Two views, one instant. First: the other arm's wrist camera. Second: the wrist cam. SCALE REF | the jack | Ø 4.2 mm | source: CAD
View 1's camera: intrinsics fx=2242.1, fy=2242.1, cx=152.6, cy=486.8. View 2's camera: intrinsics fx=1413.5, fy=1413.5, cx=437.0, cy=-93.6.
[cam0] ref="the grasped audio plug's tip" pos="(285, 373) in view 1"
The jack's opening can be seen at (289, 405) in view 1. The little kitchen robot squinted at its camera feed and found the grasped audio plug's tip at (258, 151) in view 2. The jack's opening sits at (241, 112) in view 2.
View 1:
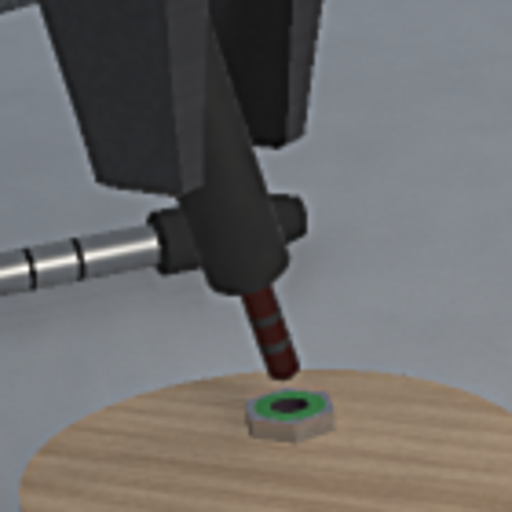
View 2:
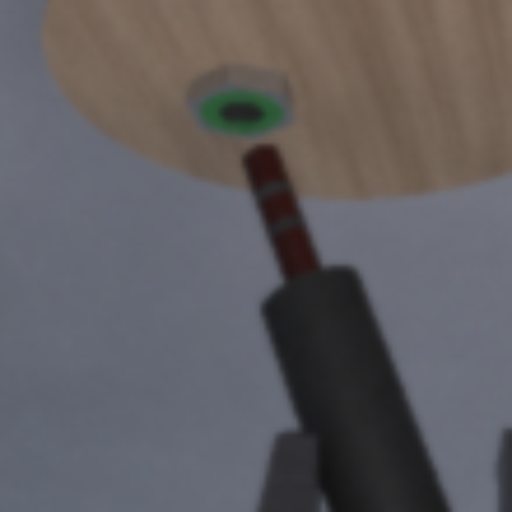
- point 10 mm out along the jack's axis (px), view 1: (283, 316)
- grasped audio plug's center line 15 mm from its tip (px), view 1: (245, 259)
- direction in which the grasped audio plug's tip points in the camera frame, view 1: [0.30, 0.72, 0.63]
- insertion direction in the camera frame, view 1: [0.08, 0.91, 0.41]
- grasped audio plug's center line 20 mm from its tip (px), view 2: (334, 359)
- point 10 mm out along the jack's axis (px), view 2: (234, 214)
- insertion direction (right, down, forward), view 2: [-0.02, -0.78, 0.62]
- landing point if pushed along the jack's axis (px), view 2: (261, 106)
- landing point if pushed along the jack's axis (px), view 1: (288, 413)

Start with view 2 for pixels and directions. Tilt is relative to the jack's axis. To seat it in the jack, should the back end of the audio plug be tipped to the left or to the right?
left

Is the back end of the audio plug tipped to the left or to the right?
right

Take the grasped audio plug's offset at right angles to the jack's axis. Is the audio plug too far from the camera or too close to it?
Too close to the camera, by 1.2 mm.

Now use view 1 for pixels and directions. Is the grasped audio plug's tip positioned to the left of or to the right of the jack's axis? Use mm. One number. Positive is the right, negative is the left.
-0.2

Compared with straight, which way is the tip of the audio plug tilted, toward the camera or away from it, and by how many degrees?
Away from the camera, 16.7°
